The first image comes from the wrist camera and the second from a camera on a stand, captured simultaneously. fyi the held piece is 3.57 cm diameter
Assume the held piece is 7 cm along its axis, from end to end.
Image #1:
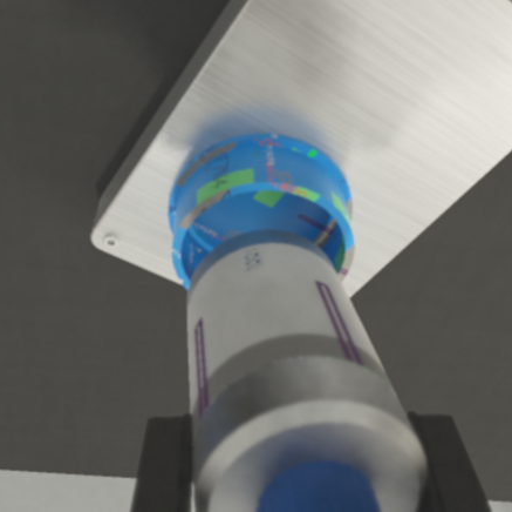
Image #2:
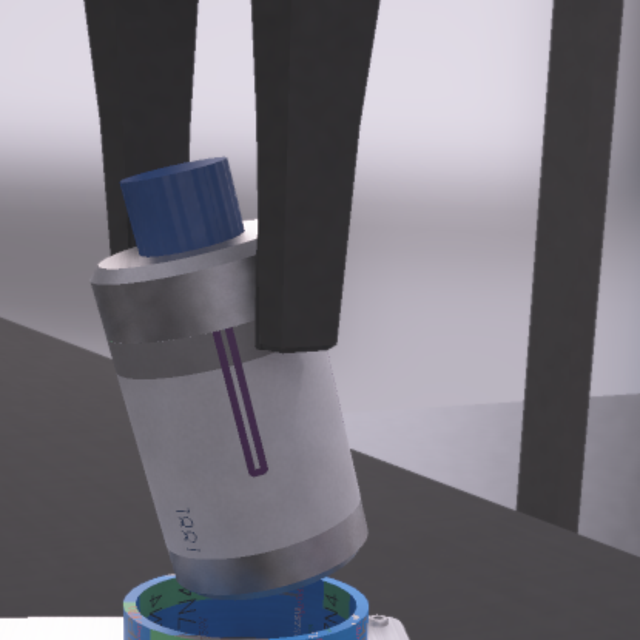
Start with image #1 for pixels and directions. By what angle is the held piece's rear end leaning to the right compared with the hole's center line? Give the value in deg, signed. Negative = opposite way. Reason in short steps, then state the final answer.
Leading end at (262, 293)
50 mm back along its center line: (304, 461)
If it were straight, that would be at (276, 511)
The difference has a component of 30.5 px to the right
At about 6.04 px/mm, that's 30.5 / 6.04 = 5.0 mm
Its rear end leans asin(5.0 / 50) = 6° that way, so its leading end points to the left
Final answer: 6

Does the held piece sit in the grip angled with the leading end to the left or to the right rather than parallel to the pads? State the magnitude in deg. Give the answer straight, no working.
Left, 5°

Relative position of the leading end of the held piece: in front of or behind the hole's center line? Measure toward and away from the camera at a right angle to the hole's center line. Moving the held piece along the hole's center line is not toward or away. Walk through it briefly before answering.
Image #1: leading end at (262, 293), hole at (263, 256)
Image #2: leading end at (274, 561), hole at (247, 601)
Let g be the gap along the axis, d the offset away from image #1's camera, and s the offset to the right in image #1
s ≈ -0.8 mm
In image #1 it looks 8.8 mm out along the axis: 0.69 g + 0.72 d = 8.8
In image #2 it looks 7.5 mm out along the axis: 0.95 g + 0.2 d + 0.24 s = 7.5
Solving: g = 6.9 mm, d = 5.6 mm
Final answer: Behind

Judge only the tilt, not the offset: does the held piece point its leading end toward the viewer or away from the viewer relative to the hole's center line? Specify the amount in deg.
Away, 14°

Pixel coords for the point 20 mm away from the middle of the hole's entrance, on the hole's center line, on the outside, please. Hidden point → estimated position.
(267, 320)

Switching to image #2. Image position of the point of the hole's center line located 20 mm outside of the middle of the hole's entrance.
(248, 494)

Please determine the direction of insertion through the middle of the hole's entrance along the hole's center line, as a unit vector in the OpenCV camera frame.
[-0.04, 0.96, 0.28]

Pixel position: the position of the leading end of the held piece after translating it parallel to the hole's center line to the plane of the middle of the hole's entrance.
(273, 597)

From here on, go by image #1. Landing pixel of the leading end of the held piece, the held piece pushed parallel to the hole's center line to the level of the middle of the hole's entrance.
(261, 272)

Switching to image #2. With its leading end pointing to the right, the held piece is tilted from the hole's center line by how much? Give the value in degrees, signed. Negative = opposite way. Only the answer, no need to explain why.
15

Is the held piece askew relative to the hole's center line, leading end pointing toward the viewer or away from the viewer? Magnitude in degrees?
Away, 5°

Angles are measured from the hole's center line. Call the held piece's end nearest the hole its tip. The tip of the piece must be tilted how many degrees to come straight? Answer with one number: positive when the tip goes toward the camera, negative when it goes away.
+5°
